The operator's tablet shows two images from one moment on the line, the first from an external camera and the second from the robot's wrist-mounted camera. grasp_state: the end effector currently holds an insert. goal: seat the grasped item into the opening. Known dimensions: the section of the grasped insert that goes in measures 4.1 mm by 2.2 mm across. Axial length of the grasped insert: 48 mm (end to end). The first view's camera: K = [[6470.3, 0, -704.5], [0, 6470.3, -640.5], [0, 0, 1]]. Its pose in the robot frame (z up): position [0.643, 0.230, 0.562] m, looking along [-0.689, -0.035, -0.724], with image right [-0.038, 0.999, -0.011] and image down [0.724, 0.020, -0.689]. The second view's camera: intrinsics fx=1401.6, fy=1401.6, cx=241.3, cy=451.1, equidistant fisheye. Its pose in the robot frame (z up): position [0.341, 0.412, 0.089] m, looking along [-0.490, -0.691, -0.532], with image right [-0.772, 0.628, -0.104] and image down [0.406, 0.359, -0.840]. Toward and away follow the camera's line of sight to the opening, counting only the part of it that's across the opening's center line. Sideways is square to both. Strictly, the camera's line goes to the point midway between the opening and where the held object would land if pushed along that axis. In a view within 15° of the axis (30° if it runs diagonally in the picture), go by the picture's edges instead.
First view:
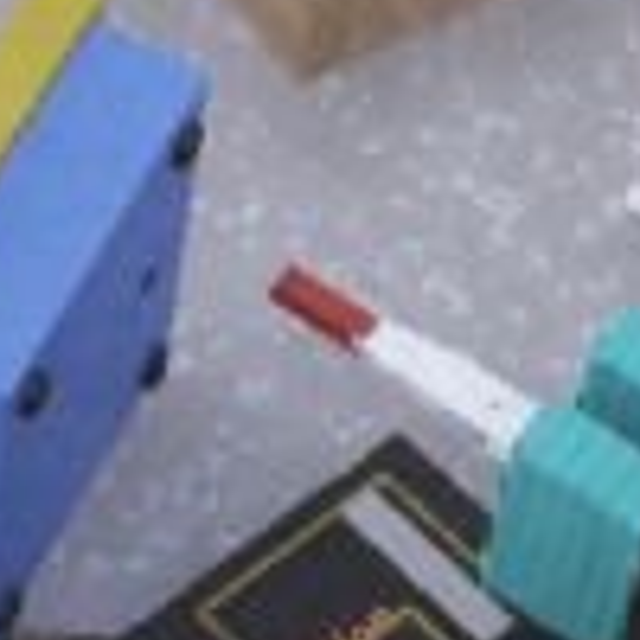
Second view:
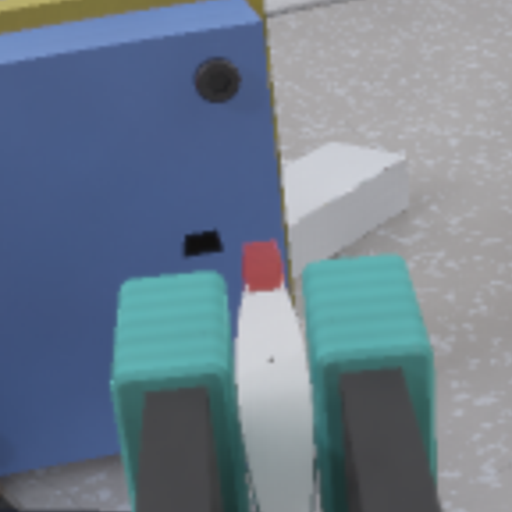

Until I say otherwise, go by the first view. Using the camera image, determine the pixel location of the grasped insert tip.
(280, 279)
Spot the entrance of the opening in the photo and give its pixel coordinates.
(148, 280)
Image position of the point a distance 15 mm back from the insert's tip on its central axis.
(407, 360)
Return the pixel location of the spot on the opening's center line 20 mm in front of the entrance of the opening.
(331, 364)
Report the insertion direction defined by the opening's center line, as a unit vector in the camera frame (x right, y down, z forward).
[-0.86, -0.36, 0.36]
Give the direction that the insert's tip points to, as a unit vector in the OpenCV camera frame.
[-0.77, -0.47, 0.43]
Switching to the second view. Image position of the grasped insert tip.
(260, 251)
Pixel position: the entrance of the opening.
(202, 243)
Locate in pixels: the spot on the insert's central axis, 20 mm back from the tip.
(269, 346)
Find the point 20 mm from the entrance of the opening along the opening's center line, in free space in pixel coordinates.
(234, 321)
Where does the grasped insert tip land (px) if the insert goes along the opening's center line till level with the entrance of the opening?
(239, 209)
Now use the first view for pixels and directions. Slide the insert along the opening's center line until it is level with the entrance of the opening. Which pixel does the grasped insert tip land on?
(171, 229)
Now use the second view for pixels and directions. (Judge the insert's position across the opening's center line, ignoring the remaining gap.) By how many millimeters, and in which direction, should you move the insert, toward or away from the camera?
2 mm away from the camera
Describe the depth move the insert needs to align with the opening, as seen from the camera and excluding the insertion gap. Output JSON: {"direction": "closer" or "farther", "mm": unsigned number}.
{"direction": "farther", "mm": 2}
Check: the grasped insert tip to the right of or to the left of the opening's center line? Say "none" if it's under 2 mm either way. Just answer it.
right
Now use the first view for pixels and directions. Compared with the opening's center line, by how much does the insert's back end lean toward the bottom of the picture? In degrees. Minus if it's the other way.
+8
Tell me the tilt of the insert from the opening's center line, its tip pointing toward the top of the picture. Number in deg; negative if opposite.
+8
